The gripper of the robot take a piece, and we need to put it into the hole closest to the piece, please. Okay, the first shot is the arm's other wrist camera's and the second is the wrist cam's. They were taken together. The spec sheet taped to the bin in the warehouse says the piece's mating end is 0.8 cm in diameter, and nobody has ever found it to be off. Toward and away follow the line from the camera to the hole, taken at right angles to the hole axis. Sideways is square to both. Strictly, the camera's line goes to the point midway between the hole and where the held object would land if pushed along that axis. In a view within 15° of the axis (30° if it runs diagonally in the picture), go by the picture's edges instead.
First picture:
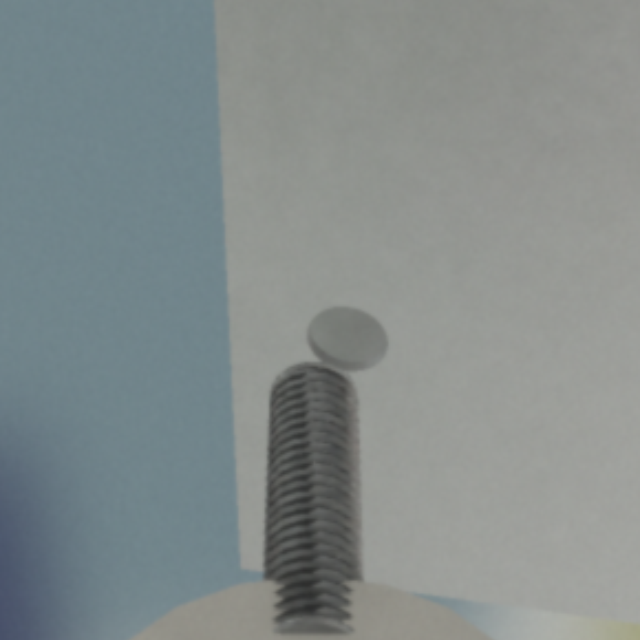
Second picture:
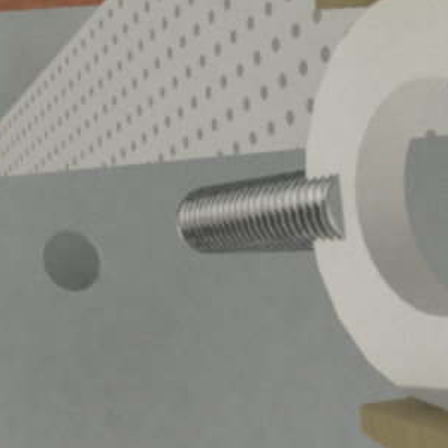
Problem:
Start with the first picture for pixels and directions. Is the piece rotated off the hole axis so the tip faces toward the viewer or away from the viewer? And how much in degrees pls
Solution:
2.8° away
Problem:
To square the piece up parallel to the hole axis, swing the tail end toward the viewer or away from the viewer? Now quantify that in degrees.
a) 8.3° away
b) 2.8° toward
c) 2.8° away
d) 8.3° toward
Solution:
c
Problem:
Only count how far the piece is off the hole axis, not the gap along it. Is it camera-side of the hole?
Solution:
Yes.
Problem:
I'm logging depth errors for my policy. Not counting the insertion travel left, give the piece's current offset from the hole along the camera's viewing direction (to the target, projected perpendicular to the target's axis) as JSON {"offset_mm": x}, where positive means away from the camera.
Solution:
{"offset_mm": -9.5}
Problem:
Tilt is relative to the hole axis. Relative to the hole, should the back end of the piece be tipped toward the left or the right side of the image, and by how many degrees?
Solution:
Toward the left side, 10.0 degrees
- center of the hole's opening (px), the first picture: [347, 339]
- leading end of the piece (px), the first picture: [313, 393]
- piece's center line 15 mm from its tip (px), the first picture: [313, 513]
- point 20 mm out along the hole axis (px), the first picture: [311, 474]
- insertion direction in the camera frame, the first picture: [0.18, -0.69, 0.70]
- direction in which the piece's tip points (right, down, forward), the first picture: [0.00, -0.69, 0.73]
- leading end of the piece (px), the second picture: [205, 220]
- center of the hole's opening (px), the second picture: [73, 259]
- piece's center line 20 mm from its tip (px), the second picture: [303, 210]
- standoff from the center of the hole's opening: 19.7 mm
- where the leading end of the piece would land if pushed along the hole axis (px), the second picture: [141, 253]
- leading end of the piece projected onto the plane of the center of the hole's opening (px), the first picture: [350, 262]
